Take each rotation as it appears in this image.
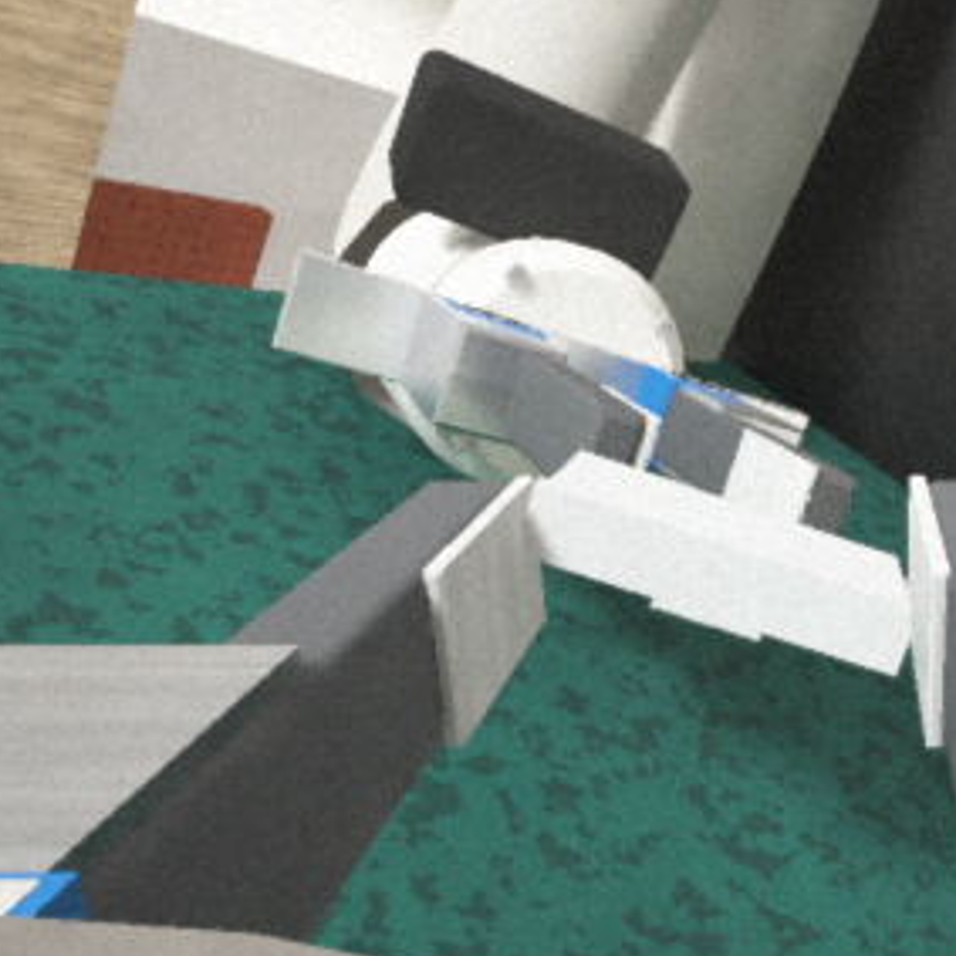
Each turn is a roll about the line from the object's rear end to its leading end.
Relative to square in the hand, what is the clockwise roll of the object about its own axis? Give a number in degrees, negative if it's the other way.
20
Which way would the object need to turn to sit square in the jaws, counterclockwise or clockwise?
counterclockwise
